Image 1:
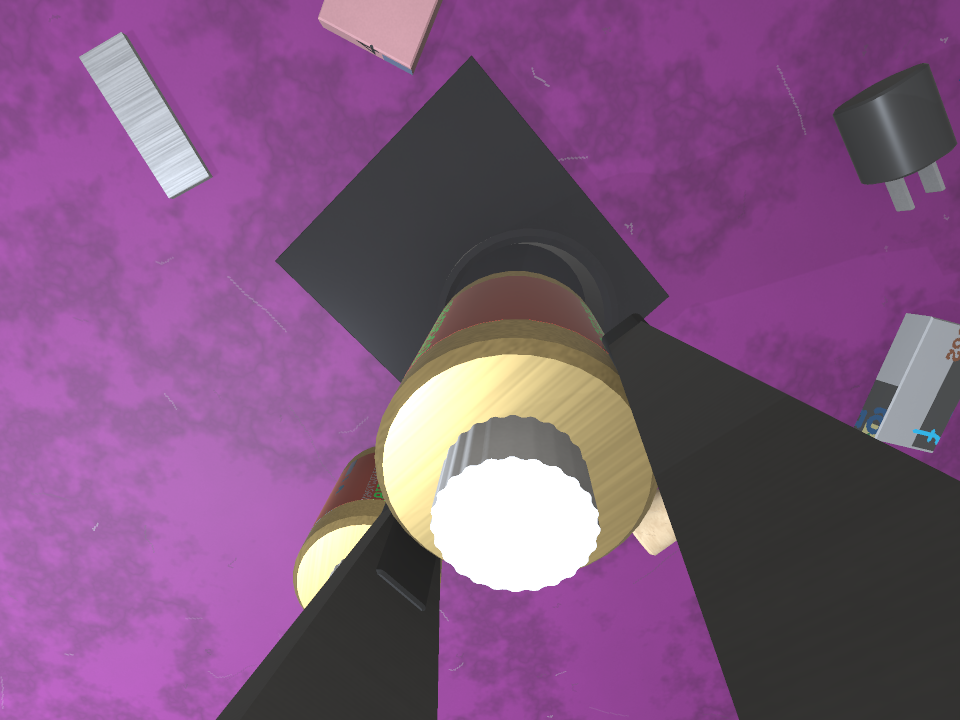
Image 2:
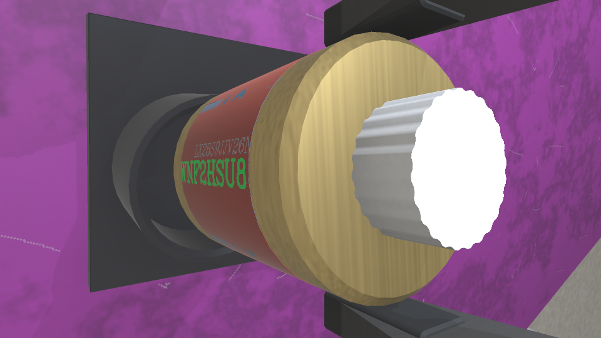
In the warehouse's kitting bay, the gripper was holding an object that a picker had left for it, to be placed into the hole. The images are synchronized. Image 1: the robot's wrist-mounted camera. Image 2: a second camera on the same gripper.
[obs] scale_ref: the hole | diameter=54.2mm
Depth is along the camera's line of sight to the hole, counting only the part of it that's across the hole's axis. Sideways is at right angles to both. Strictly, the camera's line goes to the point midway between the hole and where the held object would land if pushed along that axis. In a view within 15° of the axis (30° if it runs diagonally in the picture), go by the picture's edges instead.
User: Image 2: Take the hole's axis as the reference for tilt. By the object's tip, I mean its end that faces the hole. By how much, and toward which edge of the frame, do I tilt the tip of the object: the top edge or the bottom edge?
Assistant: 9° toward the top edge
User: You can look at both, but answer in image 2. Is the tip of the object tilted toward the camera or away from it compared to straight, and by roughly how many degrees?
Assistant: Away from the camera, 6°
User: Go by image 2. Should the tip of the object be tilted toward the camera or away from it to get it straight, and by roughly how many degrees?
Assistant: Toward the camera, 6°
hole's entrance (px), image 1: (527, 323)
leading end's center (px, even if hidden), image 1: (515, 353)
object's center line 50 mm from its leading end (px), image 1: (514, 444)
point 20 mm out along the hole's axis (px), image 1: (537, 334)
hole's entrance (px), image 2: (220, 181)
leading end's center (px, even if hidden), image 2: (251, 169)
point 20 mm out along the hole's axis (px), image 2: (245, 194)
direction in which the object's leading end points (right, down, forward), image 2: [-0.56, 0.00, 0.83]
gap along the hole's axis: 22.1 mm
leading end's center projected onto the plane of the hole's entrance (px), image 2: (223, 158)
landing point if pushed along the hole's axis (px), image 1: (507, 339)
